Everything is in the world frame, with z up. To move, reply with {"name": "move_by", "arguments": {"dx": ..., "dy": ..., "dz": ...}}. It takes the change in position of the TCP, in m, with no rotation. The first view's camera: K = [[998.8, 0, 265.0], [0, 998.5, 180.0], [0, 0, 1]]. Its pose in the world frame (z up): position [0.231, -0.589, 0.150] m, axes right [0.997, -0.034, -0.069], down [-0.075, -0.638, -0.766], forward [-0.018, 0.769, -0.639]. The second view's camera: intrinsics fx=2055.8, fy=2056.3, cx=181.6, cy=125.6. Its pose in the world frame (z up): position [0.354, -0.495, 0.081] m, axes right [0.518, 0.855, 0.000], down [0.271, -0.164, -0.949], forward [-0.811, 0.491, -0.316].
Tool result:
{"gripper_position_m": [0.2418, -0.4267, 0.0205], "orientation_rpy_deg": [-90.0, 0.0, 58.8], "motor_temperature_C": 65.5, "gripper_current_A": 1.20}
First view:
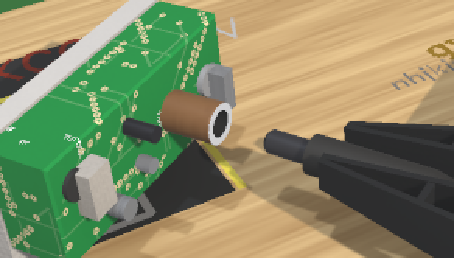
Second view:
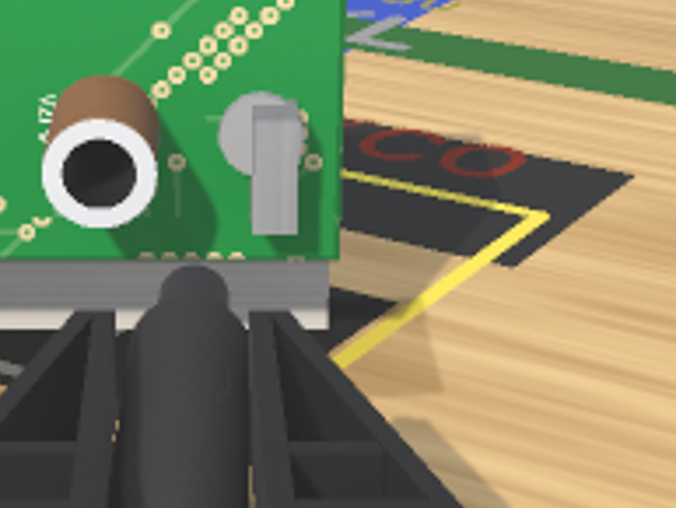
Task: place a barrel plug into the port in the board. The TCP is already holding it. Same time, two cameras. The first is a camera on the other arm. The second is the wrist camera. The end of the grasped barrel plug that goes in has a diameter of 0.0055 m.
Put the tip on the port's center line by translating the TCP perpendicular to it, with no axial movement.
{"name": "move_by", "arguments": {"dx": -0.0039, "dy": -0.0065, "dz": 0.0075}}

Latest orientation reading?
[-90.0, 0.0, 58.8]

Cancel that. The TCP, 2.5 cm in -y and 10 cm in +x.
{"name": "move_by", "arguments": {"dx": 0.1000, "dy": -0.0250, "dz": 0.0000}}
